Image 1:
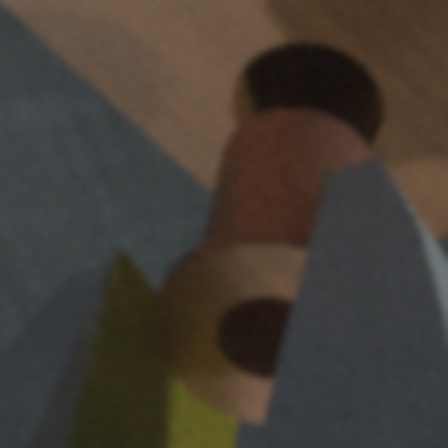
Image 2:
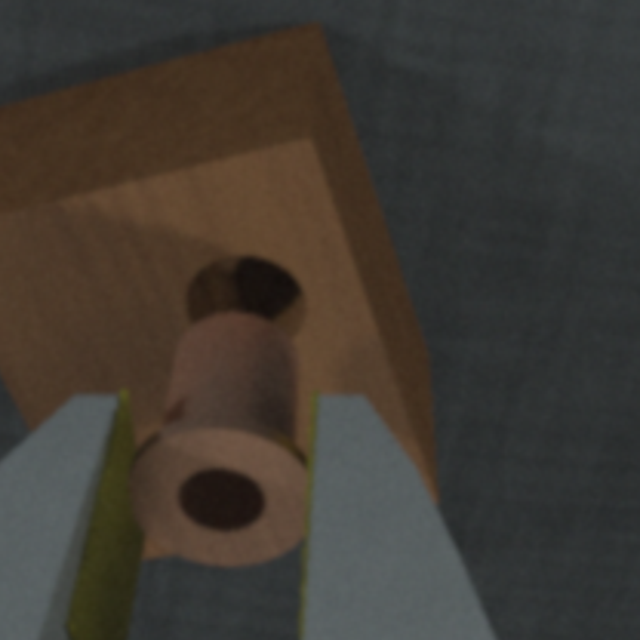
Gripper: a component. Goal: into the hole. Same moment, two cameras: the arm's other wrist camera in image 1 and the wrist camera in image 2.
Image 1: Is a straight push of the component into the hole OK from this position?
Yes. It's lined up and straight, so push it straight in.
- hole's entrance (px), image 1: (307, 107)
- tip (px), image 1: (297, 173)
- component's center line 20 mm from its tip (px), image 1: (274, 323)
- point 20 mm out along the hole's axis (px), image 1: (286, 239)
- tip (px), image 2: (237, 363)
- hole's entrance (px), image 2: (246, 305)
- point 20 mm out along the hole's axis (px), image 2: (232, 416)
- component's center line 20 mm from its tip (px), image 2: (223, 487)
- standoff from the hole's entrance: 11 mm
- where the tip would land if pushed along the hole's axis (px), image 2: (245, 306)
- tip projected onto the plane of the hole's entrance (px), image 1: (308, 106)
